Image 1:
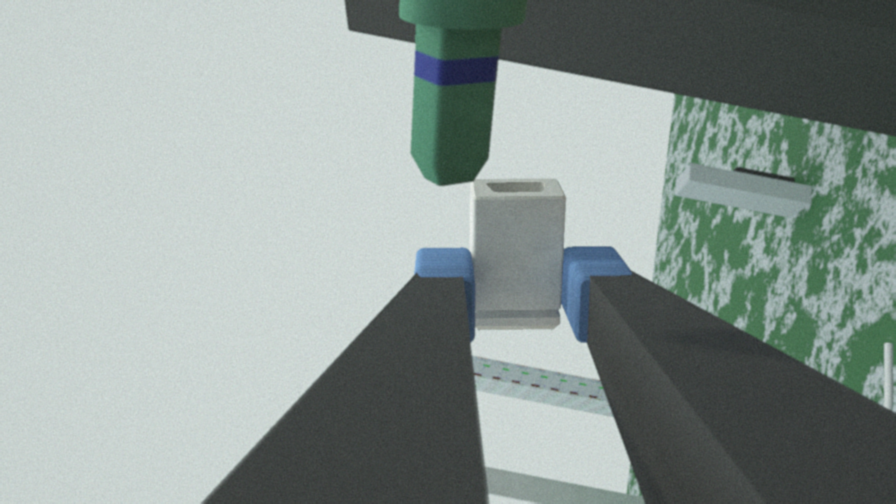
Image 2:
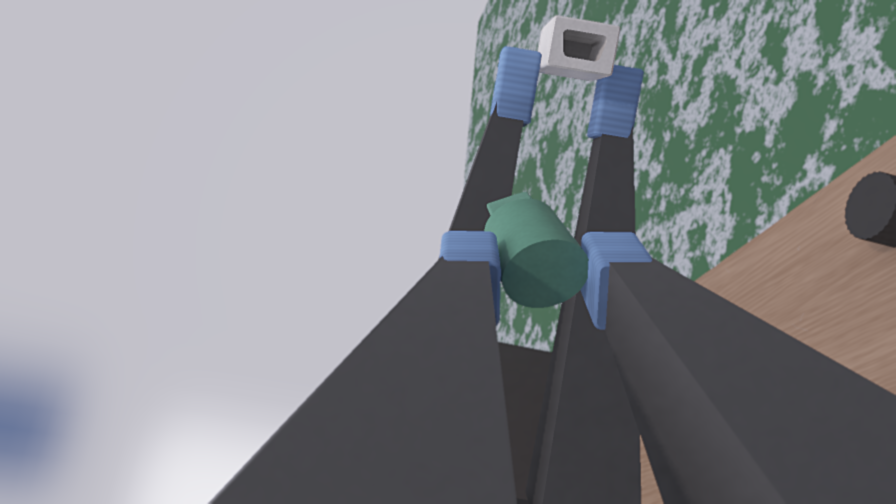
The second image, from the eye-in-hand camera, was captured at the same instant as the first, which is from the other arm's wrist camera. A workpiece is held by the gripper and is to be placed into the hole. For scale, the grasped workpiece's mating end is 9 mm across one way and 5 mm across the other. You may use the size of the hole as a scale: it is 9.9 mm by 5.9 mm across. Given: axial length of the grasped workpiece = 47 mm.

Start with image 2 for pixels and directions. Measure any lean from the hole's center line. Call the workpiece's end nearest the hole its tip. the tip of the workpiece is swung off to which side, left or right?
left
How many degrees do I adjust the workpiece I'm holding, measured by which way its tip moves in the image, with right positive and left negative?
3°
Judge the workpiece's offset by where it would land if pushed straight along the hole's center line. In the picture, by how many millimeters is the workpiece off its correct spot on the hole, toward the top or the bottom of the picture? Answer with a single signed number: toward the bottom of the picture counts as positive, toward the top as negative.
+34.0 mm
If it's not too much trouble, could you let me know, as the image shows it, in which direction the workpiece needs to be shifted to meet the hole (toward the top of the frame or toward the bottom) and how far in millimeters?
Toward the top of the frame, 34.0 mm
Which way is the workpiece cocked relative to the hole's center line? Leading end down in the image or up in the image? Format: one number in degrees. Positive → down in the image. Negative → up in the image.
-8
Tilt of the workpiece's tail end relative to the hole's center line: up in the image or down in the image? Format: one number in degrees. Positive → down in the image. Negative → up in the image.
8
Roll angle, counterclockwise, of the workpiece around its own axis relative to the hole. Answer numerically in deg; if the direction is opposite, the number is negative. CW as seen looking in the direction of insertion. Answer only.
28
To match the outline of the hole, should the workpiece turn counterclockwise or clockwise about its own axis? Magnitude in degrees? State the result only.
28° clockwise
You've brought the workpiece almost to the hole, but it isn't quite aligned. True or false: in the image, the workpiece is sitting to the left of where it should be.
True
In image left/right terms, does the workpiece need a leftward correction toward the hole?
No
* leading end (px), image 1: (451, 179)
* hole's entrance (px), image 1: (516, 187)
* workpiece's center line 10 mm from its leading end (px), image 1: (457, 96)
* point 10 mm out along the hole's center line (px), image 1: (518, 126)
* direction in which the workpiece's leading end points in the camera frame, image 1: [-0.07, 0.88, 0.47]
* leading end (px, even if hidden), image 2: (508, 205)
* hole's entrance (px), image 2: (583, 45)
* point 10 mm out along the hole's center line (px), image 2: (591, 41)
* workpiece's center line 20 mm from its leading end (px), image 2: (521, 229)
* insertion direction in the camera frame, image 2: [-0.01, -0.15, 0.99]
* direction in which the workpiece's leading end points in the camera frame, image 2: [-0.06, -0.29, 0.96]
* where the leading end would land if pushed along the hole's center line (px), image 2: (504, 200)
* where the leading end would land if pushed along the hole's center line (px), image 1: (451, 271)
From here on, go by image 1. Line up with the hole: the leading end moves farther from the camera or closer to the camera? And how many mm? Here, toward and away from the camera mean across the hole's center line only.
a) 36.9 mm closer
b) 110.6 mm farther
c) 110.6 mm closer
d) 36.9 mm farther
d
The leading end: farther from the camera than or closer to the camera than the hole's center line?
closer
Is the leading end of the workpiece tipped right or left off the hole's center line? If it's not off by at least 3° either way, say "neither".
left
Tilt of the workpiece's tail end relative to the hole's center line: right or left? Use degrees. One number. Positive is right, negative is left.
5
